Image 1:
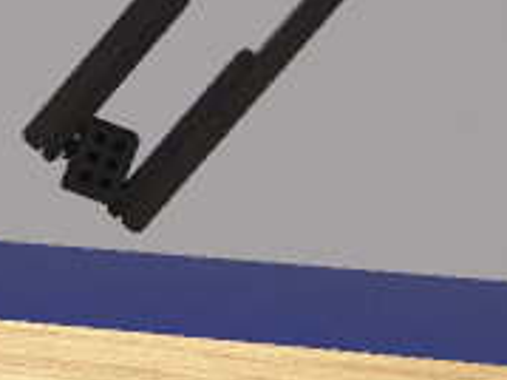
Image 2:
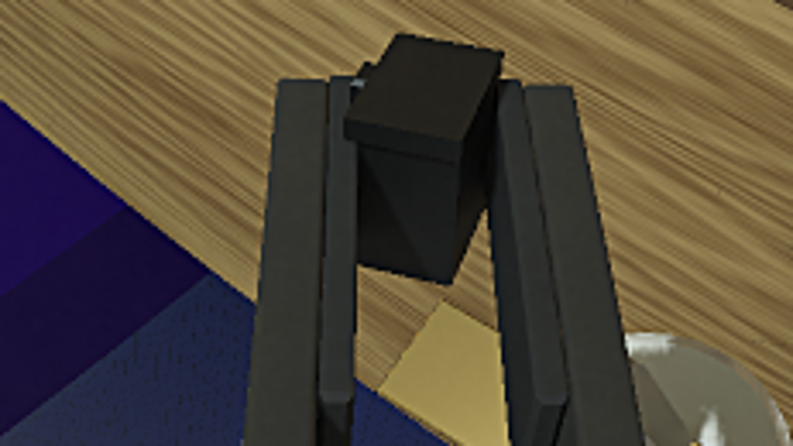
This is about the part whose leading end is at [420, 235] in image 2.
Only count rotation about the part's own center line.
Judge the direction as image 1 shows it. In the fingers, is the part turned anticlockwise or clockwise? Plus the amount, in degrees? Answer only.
Anticlockwise, 20°
